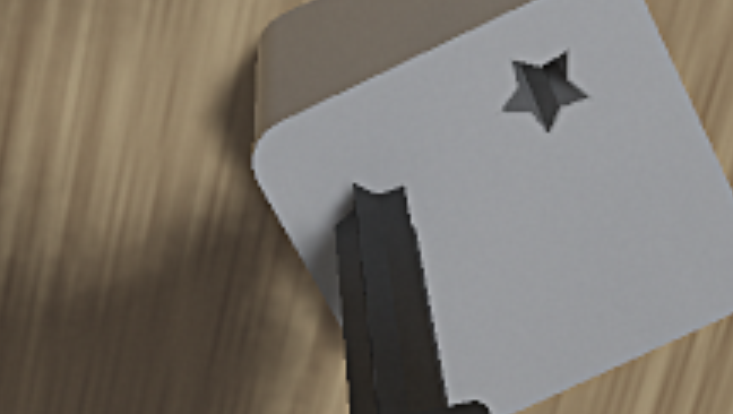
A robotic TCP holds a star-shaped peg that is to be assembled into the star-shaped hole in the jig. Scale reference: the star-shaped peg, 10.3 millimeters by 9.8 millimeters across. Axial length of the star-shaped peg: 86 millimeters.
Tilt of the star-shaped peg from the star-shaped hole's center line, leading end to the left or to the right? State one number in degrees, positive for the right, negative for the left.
-0.1
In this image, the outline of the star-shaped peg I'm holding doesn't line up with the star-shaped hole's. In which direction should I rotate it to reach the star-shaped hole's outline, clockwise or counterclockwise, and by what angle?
Counterclockwise, 12.4°.
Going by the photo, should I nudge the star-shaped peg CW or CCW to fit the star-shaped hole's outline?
Nudge it 12.4° CCW.
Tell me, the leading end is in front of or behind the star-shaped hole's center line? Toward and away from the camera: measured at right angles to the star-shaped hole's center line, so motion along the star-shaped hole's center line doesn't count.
Behind
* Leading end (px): (376, 214)
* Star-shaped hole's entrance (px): (543, 91)
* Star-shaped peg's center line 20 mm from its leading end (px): (387, 295)
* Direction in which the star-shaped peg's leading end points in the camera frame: [-0.06, -0.31, 0.95]
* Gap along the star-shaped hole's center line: 0 mm
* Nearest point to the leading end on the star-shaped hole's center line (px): (544, 92)
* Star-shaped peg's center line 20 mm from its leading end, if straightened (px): (386, 294)
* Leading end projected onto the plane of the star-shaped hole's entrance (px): (376, 213)
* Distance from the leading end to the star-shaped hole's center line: 26 mm
